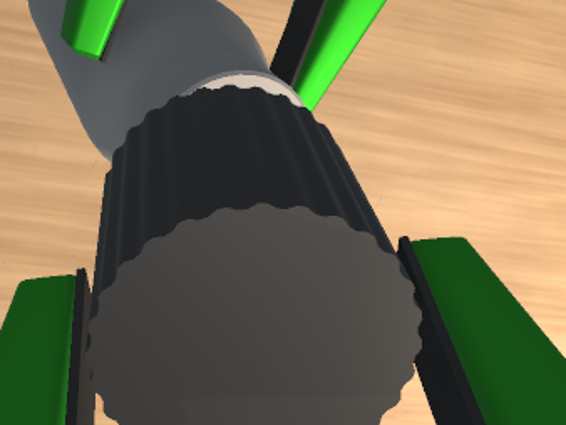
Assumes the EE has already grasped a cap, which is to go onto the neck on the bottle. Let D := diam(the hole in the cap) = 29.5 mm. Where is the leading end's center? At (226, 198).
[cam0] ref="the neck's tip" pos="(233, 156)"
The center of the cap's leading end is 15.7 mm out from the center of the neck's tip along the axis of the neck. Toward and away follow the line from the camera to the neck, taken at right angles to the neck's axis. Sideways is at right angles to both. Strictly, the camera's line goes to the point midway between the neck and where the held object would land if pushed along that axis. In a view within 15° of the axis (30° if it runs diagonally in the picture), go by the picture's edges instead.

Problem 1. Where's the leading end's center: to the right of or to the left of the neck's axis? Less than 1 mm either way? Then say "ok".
left
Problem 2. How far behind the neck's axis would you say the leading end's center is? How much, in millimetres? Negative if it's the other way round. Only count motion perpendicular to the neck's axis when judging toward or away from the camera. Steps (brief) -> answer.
Leading end at (226, 198), neck at (233, 156)
Gap along the axis ≈ 15.7 mm
Pushed straight on, it lands at (190, 149)
Its miss has a component of 33.0 px toward the viewer
Scale that way ≈ 5.41 px/mm
Offset = 33.0 / 5.41 = 6.1 mm
Answer: -6.1
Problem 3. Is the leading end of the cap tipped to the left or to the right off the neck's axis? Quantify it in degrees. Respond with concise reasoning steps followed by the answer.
Leading end at (226, 198)
20 mm back along its center line: (245, 295)
If it were straight, that would be at (292, 284)
The difference has a component of 43.0 px to the left
At about 9.16 px/mm, that's 43.0 / 9.16 = 4.7 mm
Its rear end leans asin(4.7 / 20) = 14° that way, so its leading end points to the right
Answer: 14° right
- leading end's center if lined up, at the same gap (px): (275, 204)
